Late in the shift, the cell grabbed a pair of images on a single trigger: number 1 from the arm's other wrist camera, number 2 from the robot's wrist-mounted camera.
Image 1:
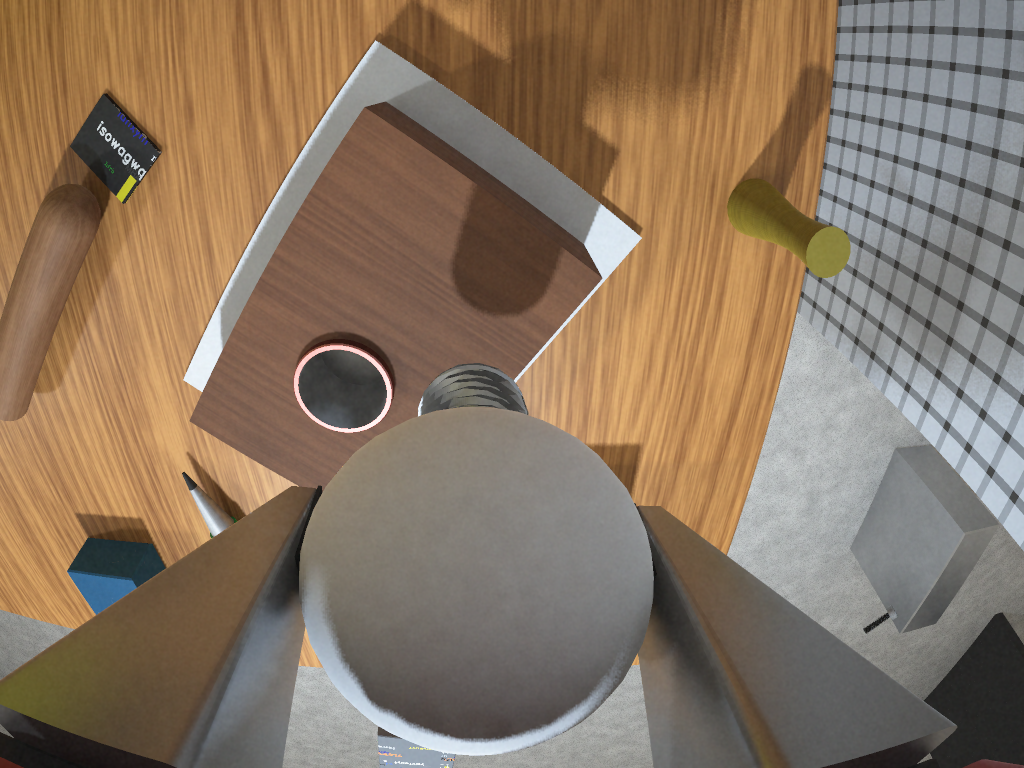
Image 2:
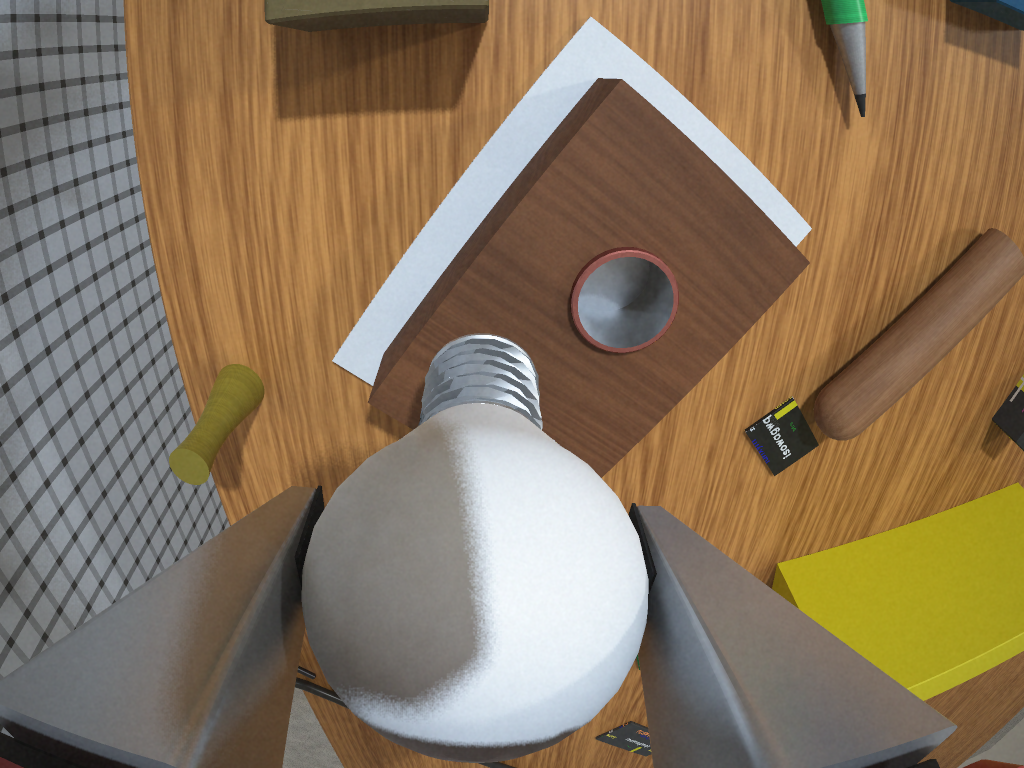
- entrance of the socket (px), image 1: (341, 390)
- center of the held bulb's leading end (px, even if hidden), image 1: (473, 410)
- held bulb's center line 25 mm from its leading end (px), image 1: (473, 467)
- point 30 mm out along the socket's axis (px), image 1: (317, 453)
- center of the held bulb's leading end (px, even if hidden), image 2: (482, 378)
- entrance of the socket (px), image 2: (626, 303)
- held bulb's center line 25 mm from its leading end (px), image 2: (479, 452)
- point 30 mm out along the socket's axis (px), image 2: (655, 355)
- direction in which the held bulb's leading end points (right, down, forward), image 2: [-0.01, -0.58, 0.82]
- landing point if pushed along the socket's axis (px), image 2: (482, 333)
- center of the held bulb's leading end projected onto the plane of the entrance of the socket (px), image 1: (474, 362)

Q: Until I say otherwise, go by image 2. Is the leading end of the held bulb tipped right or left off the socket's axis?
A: right

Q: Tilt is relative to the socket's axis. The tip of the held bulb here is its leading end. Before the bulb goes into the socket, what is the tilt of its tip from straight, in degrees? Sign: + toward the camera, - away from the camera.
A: +5°

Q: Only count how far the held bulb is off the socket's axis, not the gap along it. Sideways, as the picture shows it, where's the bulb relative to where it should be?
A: Too far left

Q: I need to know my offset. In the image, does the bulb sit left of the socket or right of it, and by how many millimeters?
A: Left of it, 39.2 mm

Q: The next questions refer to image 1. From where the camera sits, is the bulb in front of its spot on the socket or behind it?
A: in front
